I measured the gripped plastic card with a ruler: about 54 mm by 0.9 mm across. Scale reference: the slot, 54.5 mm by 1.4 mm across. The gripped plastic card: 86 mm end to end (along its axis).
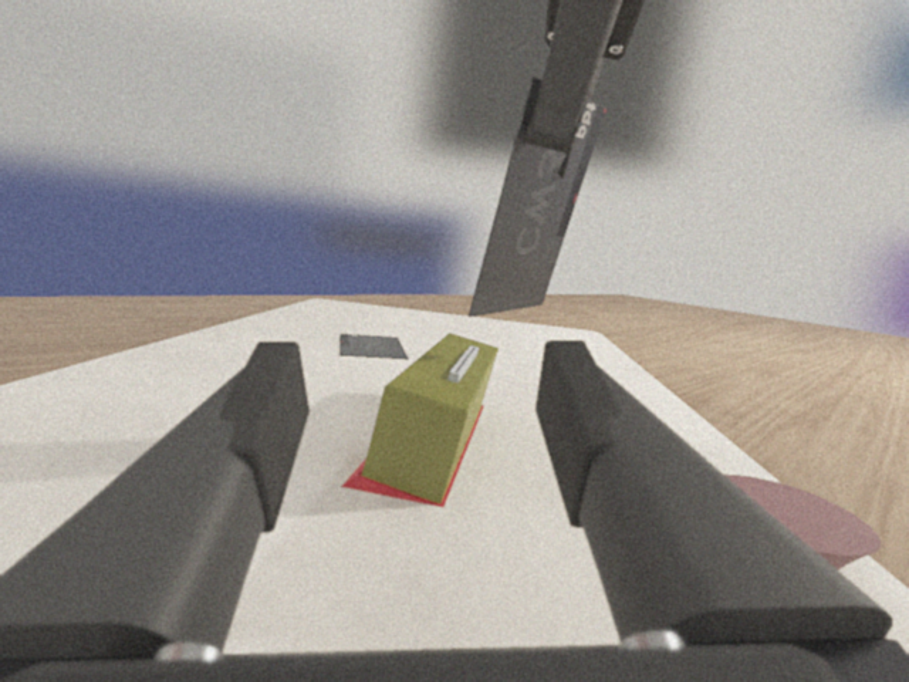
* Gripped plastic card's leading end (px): [508, 310]
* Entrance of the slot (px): [466, 358]
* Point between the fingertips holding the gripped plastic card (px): [545, 160]
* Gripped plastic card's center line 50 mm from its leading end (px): [543, 193]
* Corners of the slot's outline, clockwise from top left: [472, 347], [475, 348], [457, 372], [454, 371]
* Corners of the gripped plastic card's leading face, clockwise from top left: [469, 316], [539, 305], [541, 305], [471, 317]
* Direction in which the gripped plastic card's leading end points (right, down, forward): [-0.22, 0.89, 0.39]
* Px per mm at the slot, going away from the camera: 0.5
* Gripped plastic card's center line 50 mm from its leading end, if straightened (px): [543, 194]
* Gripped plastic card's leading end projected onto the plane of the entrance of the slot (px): [490, 368]
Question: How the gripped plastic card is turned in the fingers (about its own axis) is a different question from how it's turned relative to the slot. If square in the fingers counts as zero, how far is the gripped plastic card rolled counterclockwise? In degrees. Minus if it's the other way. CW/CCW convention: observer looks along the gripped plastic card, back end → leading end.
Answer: -30
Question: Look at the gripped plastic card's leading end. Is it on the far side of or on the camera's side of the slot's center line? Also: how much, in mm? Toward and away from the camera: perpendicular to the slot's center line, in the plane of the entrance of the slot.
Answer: Can't tell exactly from this view: somewhere between 12.0 mm to the camera's side and 0.0 mm. A closer look or another angle would help.
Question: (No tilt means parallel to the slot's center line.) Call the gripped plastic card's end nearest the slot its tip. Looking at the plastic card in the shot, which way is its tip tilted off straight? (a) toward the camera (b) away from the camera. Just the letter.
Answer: b
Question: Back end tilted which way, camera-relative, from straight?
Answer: Toward the camera.
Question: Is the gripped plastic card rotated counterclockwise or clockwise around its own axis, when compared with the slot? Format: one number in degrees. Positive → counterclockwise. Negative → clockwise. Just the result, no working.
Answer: -30
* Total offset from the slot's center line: 12.6 mm
